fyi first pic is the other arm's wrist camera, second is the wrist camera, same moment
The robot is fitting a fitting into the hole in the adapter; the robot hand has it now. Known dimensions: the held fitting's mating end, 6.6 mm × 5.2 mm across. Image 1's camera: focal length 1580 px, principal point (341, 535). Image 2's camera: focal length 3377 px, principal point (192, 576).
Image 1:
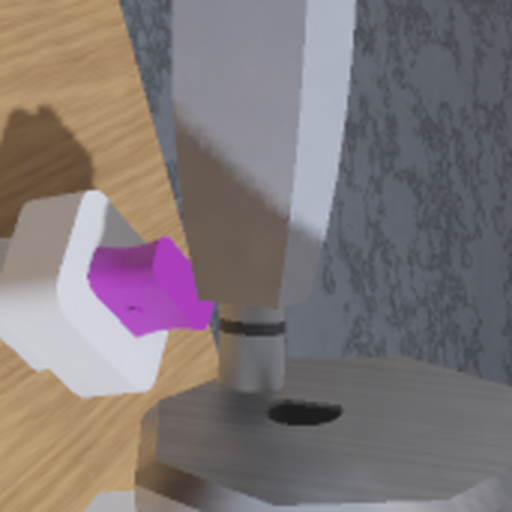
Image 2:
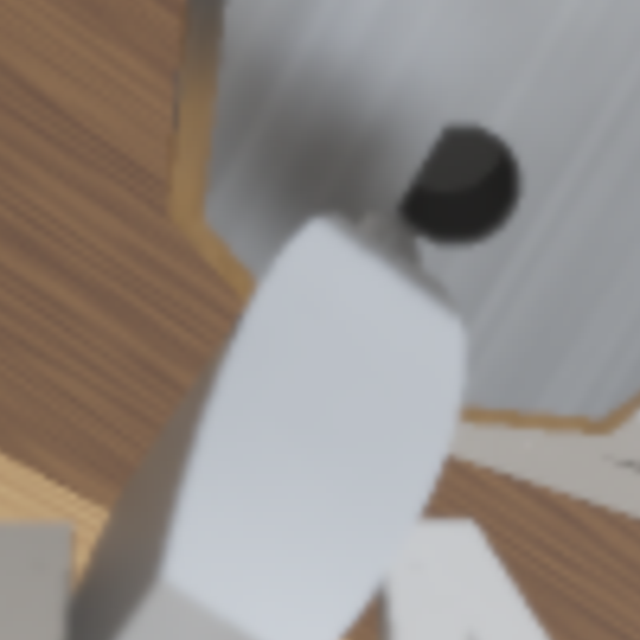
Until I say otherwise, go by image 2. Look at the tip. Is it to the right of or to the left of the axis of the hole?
left
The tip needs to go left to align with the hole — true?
no
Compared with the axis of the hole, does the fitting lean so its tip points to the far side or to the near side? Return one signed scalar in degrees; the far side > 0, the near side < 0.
+7
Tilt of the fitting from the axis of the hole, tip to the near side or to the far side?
far side
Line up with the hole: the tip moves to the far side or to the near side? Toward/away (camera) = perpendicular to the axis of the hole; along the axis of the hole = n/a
near side
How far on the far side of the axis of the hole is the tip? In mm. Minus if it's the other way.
+4
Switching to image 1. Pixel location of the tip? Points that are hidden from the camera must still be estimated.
(250, 385)
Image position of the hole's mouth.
(303, 410)
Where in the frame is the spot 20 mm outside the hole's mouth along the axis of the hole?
(300, 209)
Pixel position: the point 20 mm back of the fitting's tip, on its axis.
(258, 181)
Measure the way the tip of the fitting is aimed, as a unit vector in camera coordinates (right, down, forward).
[-0.06, 0.96, 0.28]
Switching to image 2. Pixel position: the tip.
(367, 265)
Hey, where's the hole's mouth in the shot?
(456, 185)
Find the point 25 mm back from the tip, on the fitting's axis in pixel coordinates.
(311, 398)
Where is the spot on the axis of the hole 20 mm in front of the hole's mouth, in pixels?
(481, 315)
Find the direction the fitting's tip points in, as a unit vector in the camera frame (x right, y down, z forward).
[0.17, -0.36, 0.92]
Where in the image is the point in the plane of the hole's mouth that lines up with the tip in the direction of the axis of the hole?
(366, 259)
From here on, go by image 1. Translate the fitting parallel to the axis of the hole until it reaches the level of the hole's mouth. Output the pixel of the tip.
(250, 394)
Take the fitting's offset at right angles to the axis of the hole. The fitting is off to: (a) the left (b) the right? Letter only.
a
